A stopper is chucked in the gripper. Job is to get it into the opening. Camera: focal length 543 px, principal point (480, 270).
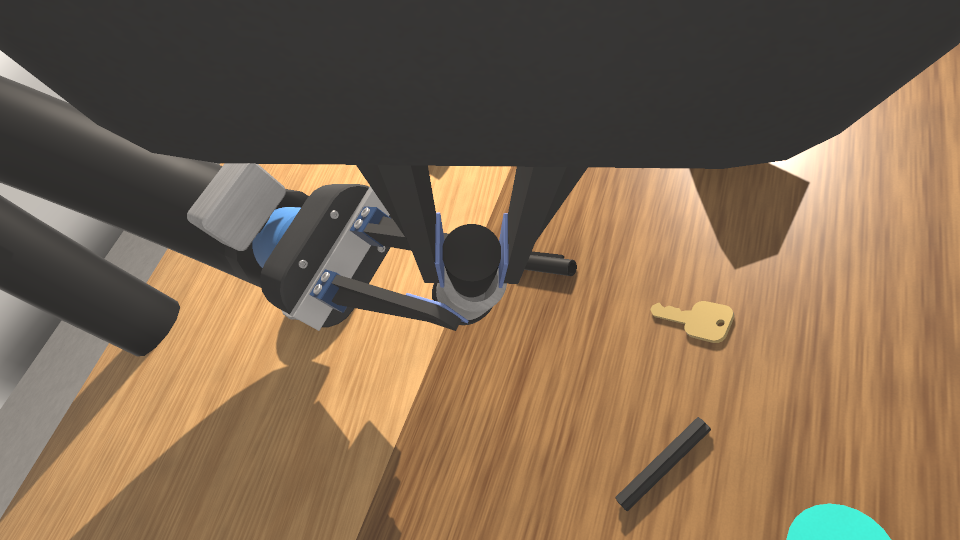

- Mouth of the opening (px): (475, 278)
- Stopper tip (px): (471, 277)
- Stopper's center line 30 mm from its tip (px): (471, 254)
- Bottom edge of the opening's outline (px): (475, 301)
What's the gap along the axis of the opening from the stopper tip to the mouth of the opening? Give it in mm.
Can't tell exactly from nearly end-on: about 0 to 15 mm. A look from the side would settle it.
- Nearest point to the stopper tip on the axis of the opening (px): (479, 273)
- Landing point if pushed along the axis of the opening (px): (467, 282)
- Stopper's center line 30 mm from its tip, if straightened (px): (483, 260)
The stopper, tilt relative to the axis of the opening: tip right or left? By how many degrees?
Right, 7 deg
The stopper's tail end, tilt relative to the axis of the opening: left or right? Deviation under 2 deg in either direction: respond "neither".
Left
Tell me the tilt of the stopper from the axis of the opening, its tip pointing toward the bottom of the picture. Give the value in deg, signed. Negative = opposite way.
+4
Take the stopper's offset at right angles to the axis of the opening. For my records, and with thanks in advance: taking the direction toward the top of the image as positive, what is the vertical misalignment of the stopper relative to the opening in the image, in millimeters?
-1.7 mm
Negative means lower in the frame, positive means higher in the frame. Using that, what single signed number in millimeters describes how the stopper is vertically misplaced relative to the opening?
-1.7 mm
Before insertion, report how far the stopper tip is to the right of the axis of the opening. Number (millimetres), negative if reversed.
-3.0
